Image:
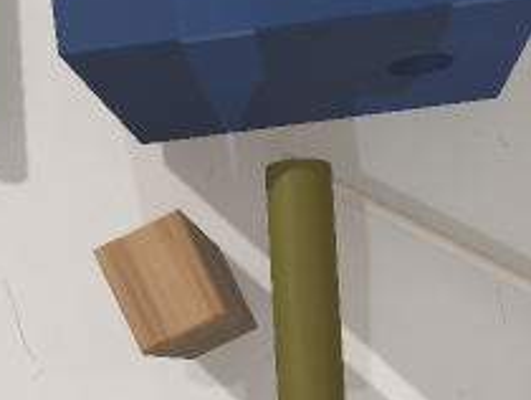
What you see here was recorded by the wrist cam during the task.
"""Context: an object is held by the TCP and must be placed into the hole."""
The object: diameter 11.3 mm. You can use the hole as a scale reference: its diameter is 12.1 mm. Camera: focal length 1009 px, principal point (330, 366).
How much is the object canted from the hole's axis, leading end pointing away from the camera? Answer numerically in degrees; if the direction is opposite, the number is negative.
3.3
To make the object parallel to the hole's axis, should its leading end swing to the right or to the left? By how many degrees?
Left, 3.6°
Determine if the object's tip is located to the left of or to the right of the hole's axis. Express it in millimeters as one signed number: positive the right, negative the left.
-23.0
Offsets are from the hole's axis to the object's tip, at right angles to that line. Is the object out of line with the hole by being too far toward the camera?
Yes
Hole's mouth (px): (420, 65)
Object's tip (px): (298, 167)
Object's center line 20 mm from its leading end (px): (305, 284)
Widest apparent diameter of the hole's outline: 70 px
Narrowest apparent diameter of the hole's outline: 20 px
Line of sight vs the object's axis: 75.1°
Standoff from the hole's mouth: 16.2 mm
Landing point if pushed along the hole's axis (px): (286, 72)
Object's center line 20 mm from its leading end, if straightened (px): (313, 284)
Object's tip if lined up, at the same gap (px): (432, 157)
